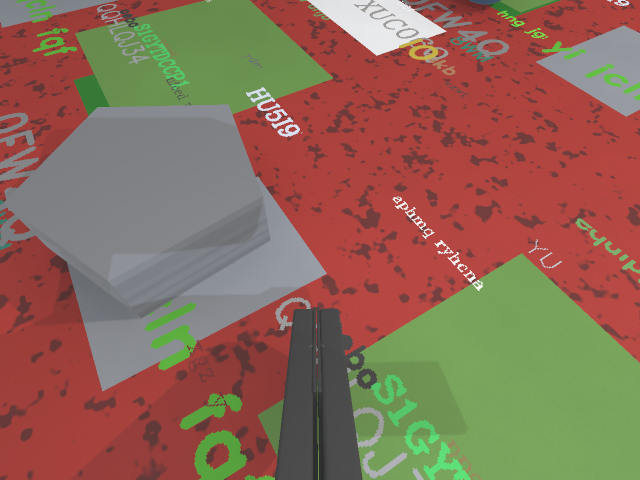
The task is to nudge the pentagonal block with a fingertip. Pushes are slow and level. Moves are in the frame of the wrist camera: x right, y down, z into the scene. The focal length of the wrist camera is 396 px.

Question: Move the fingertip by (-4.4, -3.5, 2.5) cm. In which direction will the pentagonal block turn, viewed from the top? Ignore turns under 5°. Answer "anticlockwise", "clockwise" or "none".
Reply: none

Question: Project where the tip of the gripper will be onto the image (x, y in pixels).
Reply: (184, 220)

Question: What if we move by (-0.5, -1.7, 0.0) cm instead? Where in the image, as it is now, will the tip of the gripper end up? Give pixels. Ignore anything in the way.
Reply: (299, 282)

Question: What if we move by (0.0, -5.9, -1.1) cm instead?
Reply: (316, 113)
